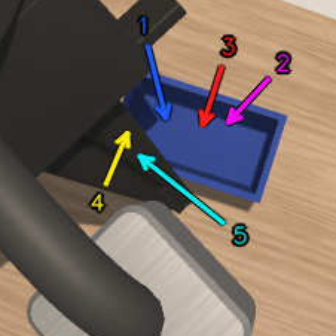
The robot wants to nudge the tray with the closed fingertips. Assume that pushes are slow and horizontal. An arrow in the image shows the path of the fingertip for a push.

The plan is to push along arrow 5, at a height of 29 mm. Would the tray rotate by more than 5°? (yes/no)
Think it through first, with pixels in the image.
The push goes from (223, 222) to (140, 156).
In the image, it goes mostly left.
The center of mass is at (200, 134).
The push's line passes below the center of mass.
Pushing left, below the center of mass, turns it clockwise.
Answer: yes
